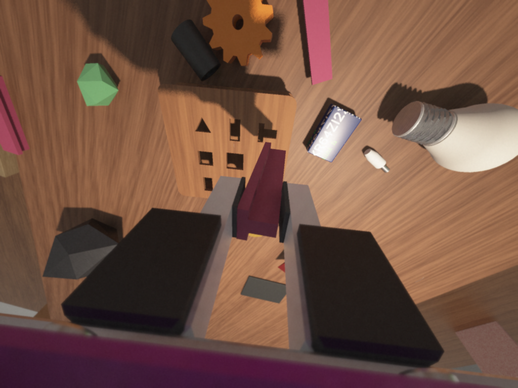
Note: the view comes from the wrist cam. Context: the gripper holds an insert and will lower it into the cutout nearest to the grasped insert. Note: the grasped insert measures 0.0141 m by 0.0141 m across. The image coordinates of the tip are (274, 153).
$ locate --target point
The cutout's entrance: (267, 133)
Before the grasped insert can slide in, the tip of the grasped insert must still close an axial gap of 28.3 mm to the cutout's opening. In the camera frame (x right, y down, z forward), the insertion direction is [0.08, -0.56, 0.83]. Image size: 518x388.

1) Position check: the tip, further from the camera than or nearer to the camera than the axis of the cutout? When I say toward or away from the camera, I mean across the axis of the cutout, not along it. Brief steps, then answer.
Tip at (274, 153), cutout at (267, 133)
Gap along the axis ≈ 28.3 mm
Pushed straight in, it lands at (274, 140)
Its miss has a component of 6.3 px further from the camera
Scale that way ≈ 1.27 px/mm
Offset = 6.3 / 1.27 = 5.0 mm
So: Further

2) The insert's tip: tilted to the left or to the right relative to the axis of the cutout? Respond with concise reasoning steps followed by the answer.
Tip at (274, 153)
50 mm back along its center line: (265, 193)
If it were straight, that would be at (274, 195)
The difference has a component of 9.3 px to the left
At about 2.27 px/mm, that's 9.3 / 2.27 = 4.1 mm
Its tail end leans asin(4.1 / 50) = 5° that way, so its tip points to the right
So: Right

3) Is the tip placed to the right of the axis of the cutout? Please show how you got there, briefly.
Tip at (274, 153), cutout at (267, 133)
Gap along the axis ≈ 28.3 mm
Pushed straight in, it lands at (274, 140)
Its miss has a component of 8.1 px to the right
Scale that way ≈ 1.26 px/mm
Offset = 8.1 / 1.26 = 6.4 mm
So: Yes

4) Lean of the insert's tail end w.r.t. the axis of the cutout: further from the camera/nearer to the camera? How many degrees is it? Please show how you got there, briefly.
If it were straight, the insert would be seen about 21° from end-on
It's seen about 21° from end-on
Its tail end leans 21 - 21 = 0°
So: 0°
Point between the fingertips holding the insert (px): (262, 193)
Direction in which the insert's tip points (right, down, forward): [0.16, -0.54, 0.83]
